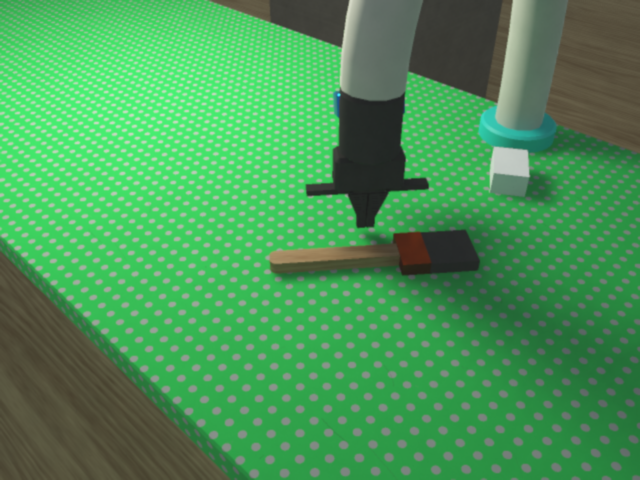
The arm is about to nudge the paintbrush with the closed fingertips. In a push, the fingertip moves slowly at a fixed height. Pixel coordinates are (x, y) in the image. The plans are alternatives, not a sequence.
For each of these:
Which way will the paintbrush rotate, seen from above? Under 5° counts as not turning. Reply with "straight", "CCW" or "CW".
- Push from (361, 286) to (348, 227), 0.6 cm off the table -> CW
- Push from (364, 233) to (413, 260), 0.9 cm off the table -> straight
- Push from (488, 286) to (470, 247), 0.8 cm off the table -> CCW
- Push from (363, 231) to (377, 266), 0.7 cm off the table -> CCW
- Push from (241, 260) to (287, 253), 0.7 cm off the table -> straight
